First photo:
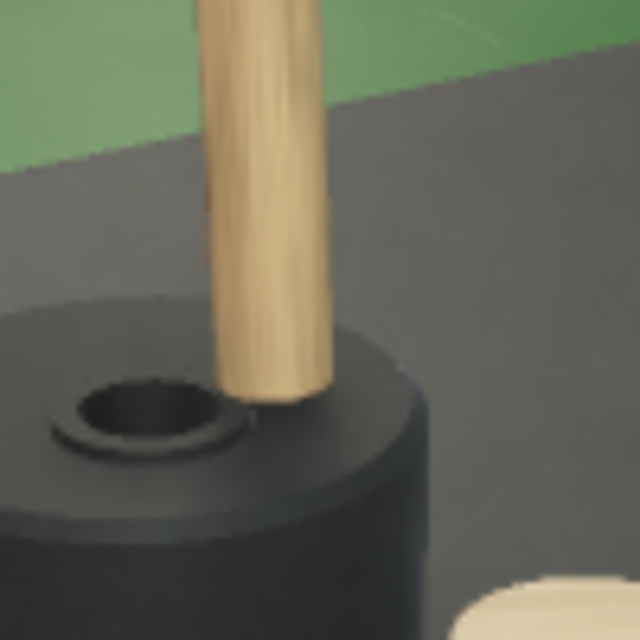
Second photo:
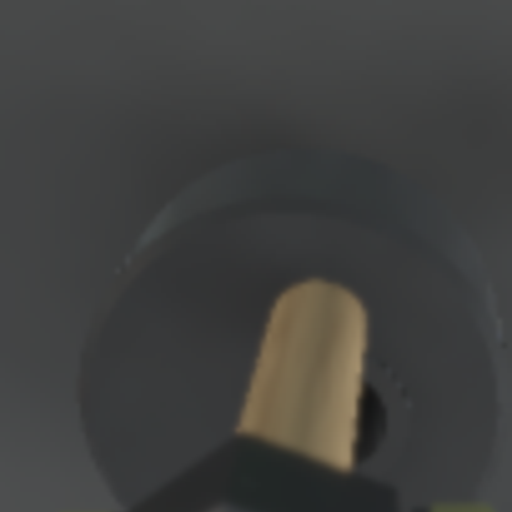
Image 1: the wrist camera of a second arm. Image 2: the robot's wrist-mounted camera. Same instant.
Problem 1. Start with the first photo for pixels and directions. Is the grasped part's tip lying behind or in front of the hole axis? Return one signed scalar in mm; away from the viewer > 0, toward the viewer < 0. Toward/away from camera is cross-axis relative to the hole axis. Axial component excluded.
5.5
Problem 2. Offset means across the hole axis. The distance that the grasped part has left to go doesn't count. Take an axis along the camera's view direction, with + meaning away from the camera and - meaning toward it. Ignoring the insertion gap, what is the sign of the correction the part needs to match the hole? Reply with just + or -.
-
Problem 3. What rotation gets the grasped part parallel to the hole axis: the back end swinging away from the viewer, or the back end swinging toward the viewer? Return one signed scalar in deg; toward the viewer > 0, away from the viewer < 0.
0.4
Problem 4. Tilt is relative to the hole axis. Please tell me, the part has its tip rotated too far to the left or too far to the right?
Too far to the right.
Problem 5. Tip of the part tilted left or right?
Right
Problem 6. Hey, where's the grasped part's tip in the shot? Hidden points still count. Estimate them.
(274, 377)
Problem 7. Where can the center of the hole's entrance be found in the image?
(149, 408)
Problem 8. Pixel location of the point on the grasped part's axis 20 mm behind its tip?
(265, 170)
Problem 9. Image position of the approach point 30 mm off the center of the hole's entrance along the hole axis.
(142, 89)
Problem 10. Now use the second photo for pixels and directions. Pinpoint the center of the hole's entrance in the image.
(333, 421)
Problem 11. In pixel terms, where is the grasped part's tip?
(318, 324)
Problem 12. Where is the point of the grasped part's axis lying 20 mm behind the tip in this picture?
(303, 399)
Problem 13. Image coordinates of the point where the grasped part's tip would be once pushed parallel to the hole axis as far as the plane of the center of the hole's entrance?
(318, 323)
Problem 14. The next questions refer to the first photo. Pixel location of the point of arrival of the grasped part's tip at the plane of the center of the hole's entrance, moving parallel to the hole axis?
(274, 380)
